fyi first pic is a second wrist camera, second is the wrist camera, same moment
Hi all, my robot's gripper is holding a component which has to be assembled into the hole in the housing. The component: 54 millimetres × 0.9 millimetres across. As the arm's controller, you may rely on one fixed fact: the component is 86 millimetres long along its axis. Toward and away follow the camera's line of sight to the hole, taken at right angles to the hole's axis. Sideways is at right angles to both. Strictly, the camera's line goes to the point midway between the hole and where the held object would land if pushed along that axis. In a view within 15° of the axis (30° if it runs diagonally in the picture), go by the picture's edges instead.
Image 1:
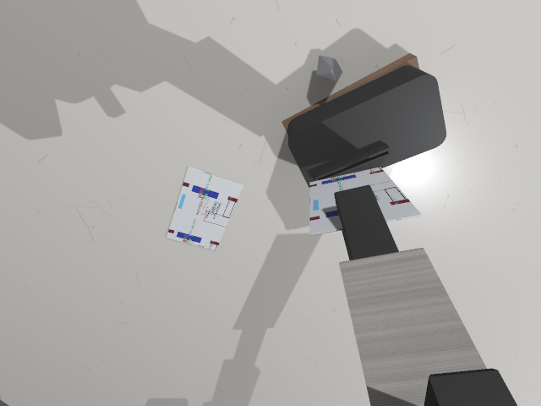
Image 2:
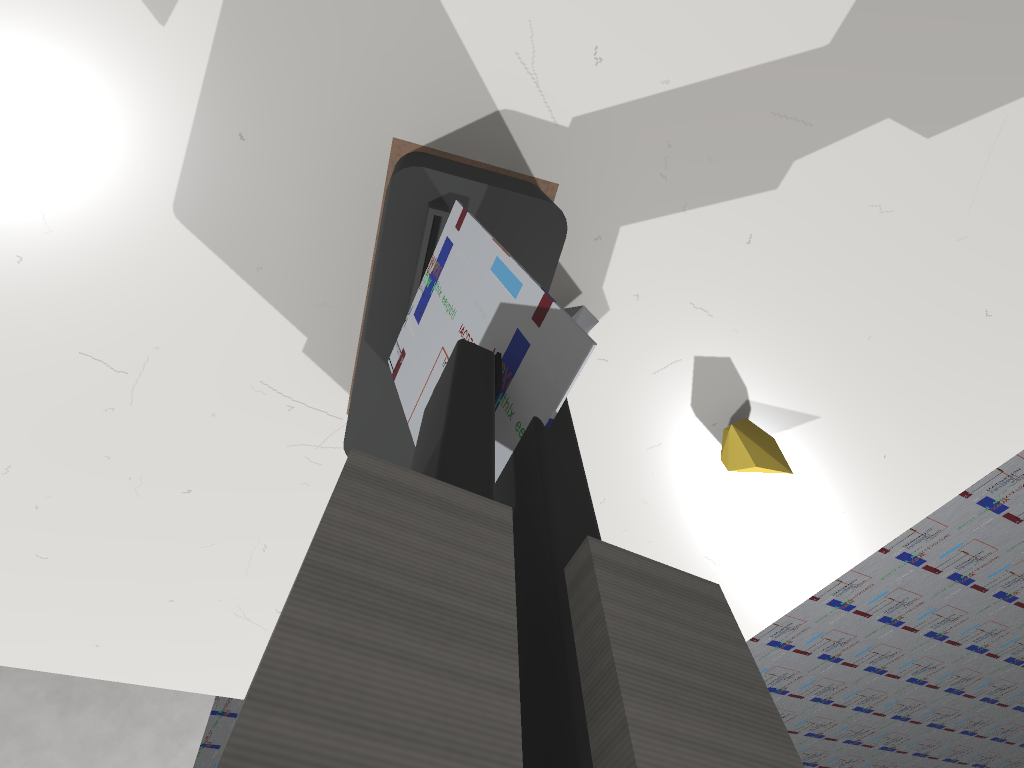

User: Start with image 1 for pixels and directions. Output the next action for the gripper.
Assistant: Swing the component's tail end 13° away from the camera, pivoting on its leading end. Turn it 11° counterclockwise, as seen from its tail end. Move the component 8 mm right and 1 mm toward the camera. Then slide it straight in.
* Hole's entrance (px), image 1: x=352, y=166
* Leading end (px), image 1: x=344, y=175
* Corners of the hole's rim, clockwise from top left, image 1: x=318, y=178, x=387, y=151, x=388, y=153, x=319, y=181
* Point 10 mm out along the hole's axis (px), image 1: x=354, y=173
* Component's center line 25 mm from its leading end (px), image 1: x=348, y=185
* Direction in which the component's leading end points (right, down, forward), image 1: [0.12, -0.38, 0.92]
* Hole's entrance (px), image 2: x=419, y=303
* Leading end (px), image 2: x=421, y=285
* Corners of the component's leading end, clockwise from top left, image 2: x=453, y=204, x=456, y=205, x=392, y=358, x=389, y=357
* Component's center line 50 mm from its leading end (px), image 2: x=466, y=370
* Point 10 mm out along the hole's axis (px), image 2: x=419, y=315
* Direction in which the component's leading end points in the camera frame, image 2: [-0.33, -0.52, 0.78]
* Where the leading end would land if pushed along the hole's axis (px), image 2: x=421, y=279
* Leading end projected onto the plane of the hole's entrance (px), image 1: x=343, y=171

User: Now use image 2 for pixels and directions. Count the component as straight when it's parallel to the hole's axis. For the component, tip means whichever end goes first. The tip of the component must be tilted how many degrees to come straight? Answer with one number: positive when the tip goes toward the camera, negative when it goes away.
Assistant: -3°

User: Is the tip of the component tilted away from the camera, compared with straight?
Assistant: No
